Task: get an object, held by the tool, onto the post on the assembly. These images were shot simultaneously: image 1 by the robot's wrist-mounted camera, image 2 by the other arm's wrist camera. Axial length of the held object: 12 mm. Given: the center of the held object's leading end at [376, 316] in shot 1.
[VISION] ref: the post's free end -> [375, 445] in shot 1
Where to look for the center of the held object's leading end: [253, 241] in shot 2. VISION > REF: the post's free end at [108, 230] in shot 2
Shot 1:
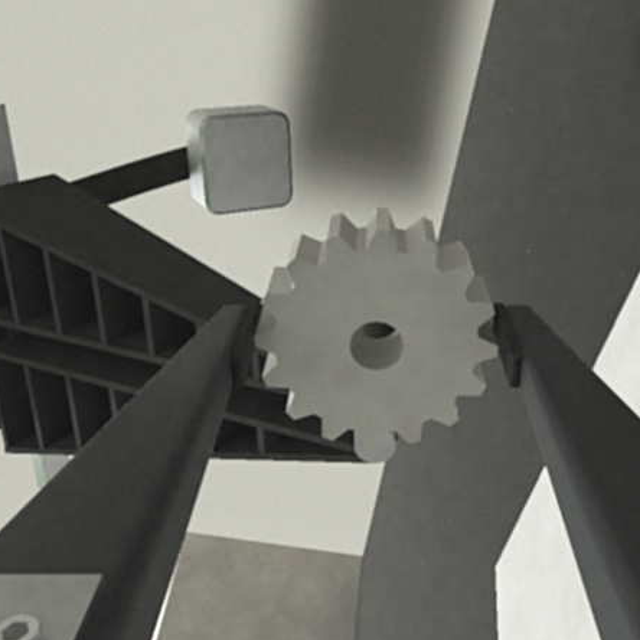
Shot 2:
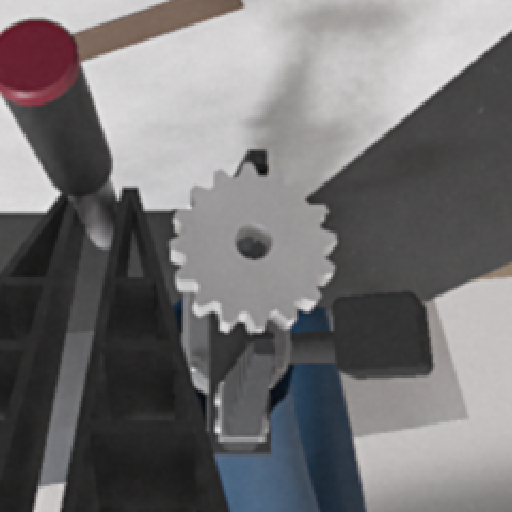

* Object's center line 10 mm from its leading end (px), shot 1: [376, 340]
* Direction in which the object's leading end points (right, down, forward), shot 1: [0.00, -0.43, 0.90]
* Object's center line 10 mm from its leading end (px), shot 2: [250, 251]
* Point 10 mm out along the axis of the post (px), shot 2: [113, 241]
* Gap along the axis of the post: 10.9 mm
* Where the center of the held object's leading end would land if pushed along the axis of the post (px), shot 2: [255, 228]
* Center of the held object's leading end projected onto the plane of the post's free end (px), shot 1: [376, 295]
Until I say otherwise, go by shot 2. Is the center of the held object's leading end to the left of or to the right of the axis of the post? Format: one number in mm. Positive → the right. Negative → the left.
34.4
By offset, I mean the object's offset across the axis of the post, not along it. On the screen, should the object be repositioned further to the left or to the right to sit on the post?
It should be repositioned further to the left.
